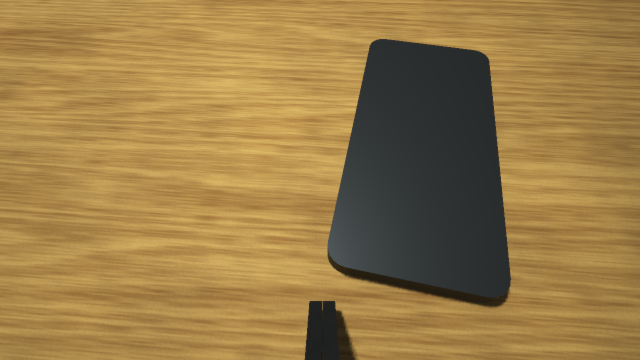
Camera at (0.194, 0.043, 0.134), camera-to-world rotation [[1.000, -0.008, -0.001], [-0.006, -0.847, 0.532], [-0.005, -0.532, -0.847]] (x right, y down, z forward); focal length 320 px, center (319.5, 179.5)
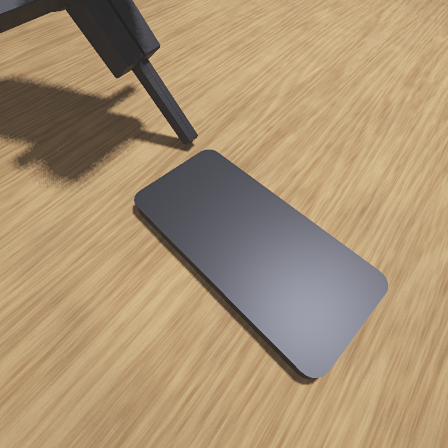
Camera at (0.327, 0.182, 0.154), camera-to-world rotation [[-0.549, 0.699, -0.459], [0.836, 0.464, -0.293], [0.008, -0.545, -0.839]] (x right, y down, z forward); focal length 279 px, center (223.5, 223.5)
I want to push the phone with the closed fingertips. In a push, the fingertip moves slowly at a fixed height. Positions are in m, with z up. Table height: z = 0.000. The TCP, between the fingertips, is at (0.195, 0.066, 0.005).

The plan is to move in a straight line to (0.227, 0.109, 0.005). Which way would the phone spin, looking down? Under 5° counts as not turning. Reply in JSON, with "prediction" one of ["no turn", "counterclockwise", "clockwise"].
{"prediction": "no turn"}
